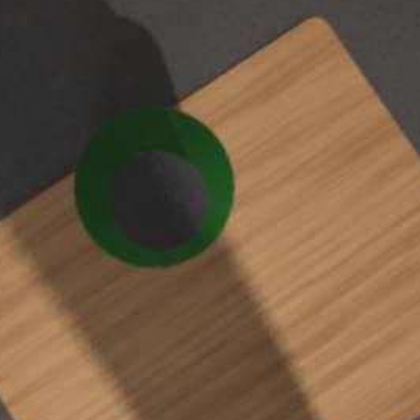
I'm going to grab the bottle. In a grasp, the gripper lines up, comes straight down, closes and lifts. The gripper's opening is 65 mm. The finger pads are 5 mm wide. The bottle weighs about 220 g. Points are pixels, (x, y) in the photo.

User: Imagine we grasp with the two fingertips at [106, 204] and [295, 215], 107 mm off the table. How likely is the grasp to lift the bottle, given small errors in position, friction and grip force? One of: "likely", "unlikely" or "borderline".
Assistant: borderline
